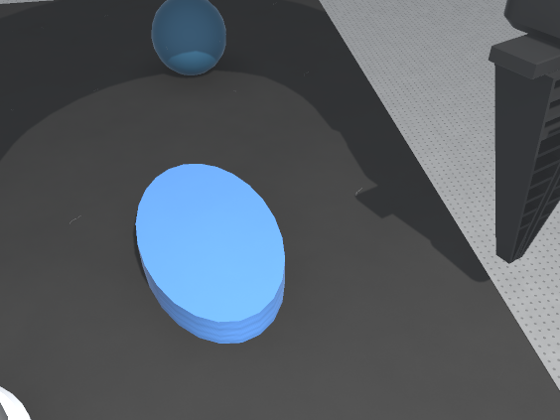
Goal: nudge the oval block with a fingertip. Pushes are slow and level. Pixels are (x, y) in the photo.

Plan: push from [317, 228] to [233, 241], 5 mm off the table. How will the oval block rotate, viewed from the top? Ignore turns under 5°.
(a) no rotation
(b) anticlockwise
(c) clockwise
a
